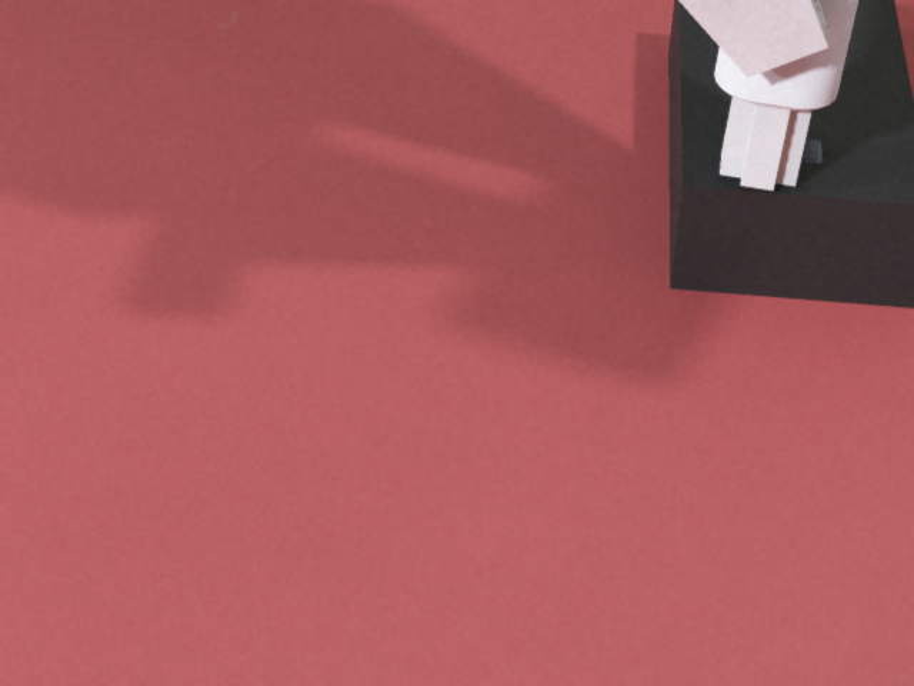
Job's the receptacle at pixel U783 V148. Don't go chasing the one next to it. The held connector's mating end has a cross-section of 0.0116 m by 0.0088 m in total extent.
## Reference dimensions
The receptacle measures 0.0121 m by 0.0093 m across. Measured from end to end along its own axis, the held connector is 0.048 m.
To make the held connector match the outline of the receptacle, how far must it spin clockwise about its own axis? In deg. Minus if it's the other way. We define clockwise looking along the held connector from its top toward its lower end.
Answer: -4
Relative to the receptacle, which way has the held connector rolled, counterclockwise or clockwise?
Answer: Clockwise
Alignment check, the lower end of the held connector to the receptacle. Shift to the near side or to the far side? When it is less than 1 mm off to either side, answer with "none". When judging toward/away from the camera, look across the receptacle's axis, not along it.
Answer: Far side
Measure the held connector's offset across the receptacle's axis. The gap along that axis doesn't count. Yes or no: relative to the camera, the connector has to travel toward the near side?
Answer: No
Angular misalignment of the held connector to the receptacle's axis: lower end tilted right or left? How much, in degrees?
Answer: 3 degrees left
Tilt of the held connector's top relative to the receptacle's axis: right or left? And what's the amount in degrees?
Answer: 3 degrees right
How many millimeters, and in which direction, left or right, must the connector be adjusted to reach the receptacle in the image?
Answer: 3 mm, right
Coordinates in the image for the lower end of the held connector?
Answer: [757, 170]
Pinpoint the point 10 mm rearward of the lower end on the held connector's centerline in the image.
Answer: [769, 114]
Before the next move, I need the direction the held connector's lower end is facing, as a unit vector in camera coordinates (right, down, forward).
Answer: [-0.10, 0.80, 0.59]
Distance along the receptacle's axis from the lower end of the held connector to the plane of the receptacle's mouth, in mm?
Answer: 1 mm
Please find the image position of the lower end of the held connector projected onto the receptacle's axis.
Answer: [783, 145]
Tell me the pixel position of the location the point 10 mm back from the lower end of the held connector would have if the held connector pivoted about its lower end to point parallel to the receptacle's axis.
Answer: [765, 113]
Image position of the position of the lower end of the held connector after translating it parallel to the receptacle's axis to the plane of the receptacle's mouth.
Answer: [757, 173]
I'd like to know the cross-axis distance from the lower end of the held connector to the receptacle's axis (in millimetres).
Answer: 9
